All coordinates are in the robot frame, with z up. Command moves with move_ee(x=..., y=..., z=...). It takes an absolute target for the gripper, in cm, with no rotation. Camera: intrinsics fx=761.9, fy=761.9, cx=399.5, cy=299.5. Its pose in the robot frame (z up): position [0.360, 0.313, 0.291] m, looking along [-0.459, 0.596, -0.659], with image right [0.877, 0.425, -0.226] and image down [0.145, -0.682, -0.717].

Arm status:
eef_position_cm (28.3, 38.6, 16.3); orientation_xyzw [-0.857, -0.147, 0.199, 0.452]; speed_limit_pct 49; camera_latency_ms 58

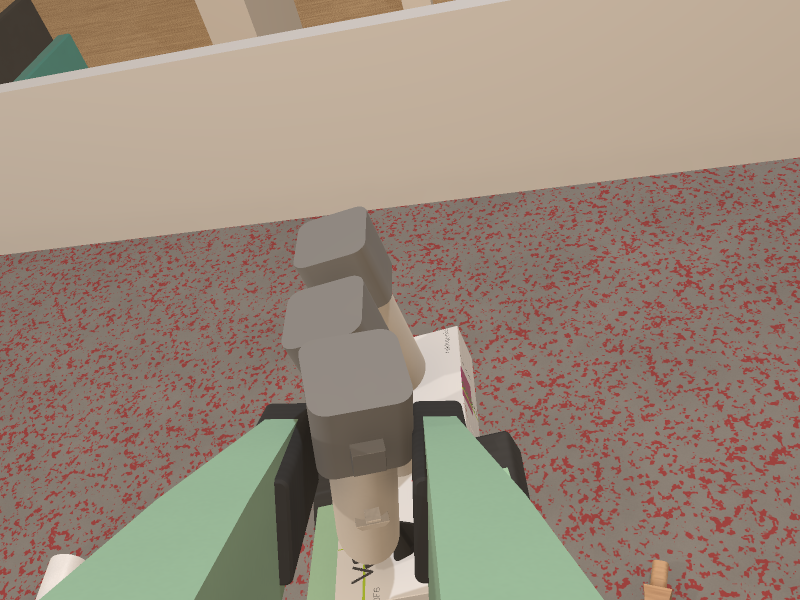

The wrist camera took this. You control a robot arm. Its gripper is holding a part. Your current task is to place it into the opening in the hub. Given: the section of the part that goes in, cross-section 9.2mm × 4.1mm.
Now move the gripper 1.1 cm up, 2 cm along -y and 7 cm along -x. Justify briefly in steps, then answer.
Now at (28.3, 38.6, 16.3)
Move by (-7.0, -2.0, 1.1)
x: 28.3 - 7.0 = 21.3
y: 38.6 - 2.0 = 36.6
z: 16.3 + 1.1 = 17.4
Answer: move_ee(x=21.3, y=36.6, z=17.4)

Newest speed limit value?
49%
